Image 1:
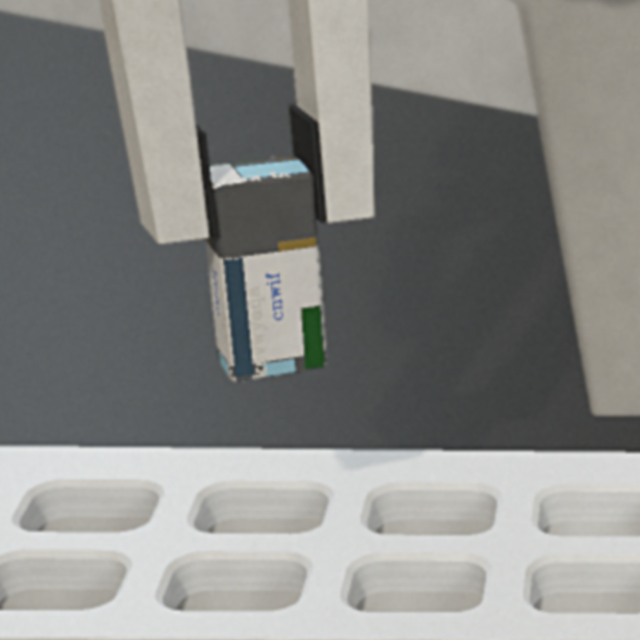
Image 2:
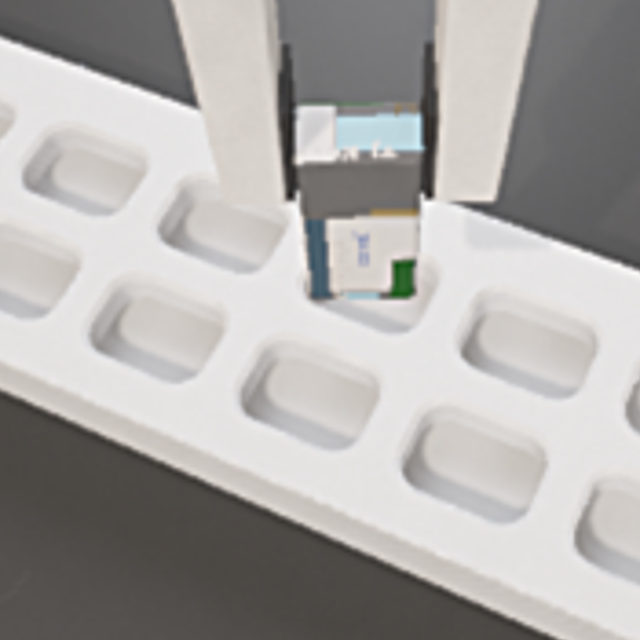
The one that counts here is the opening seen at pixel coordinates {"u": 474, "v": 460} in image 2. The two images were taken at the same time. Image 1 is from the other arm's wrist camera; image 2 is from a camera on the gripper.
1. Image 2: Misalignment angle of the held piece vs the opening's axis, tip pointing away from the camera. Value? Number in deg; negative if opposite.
0
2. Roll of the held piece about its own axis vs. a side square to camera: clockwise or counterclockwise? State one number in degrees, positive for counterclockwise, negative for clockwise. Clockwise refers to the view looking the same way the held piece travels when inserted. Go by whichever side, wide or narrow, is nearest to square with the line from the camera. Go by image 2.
0
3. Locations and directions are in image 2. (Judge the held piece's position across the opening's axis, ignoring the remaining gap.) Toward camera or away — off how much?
12.9 mm away from the camera.
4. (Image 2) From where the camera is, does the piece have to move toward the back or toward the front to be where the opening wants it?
front
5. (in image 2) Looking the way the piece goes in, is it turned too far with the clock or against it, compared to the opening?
Against it
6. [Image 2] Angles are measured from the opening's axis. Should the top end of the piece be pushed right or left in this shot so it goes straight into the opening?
Left.
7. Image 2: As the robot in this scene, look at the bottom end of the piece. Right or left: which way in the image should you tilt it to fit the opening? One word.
right
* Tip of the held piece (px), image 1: [273, 364]
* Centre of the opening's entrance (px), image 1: [417, 581]
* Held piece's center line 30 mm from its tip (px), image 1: [257, 186]
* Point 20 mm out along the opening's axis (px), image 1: [408, 481]
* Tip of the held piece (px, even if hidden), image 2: [362, 273]
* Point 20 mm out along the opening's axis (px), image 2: [479, 410]
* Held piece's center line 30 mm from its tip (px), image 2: [359, 144]
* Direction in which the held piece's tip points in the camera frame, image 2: [0.00, 0.48, 0.88]
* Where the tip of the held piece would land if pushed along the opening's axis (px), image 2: [372, 391]
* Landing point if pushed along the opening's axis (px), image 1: [298, 566]
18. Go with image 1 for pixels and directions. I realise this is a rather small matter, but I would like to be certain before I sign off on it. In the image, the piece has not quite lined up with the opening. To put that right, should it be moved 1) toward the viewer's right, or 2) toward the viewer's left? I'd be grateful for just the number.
1
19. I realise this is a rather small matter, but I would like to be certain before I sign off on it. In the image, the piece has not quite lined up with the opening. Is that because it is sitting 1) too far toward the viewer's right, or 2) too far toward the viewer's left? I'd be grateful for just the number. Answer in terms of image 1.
2
